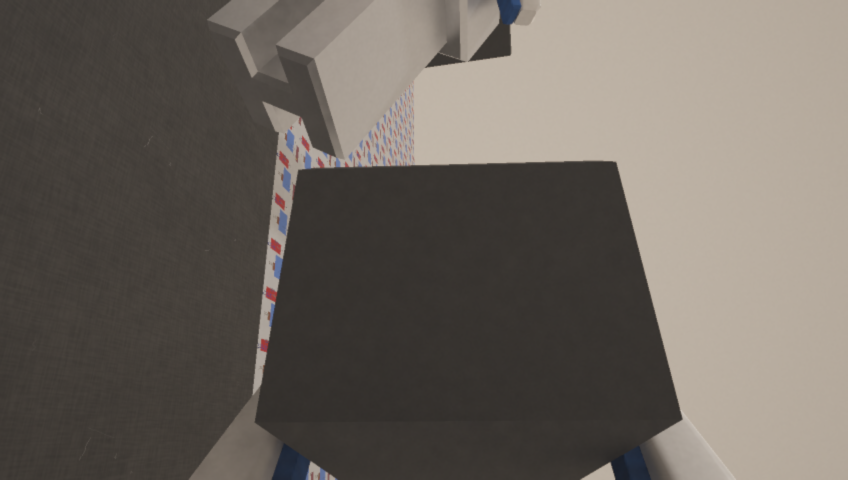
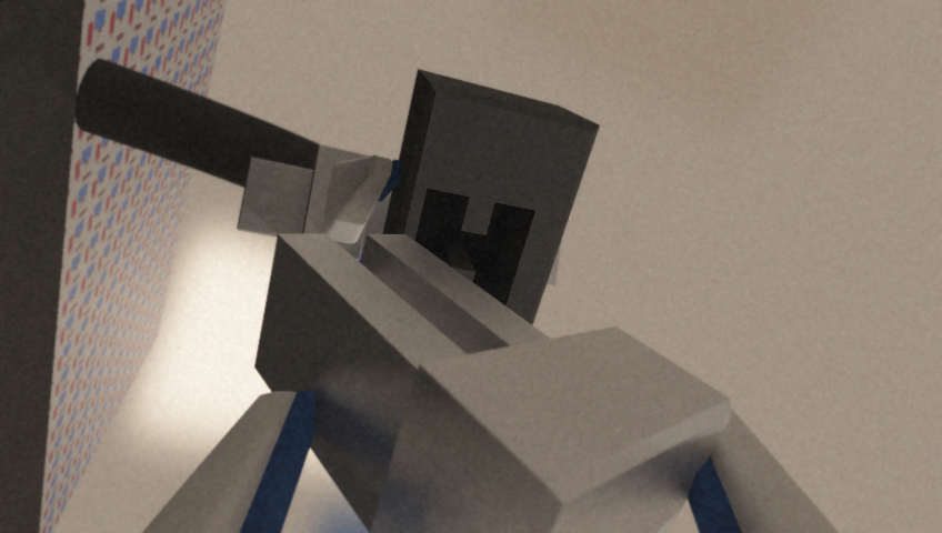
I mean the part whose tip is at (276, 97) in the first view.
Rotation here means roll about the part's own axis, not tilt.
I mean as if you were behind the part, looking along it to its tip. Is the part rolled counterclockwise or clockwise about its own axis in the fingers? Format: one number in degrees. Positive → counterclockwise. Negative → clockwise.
-22.3
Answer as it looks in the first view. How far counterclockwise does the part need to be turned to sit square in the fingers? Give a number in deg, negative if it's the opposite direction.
-22.3
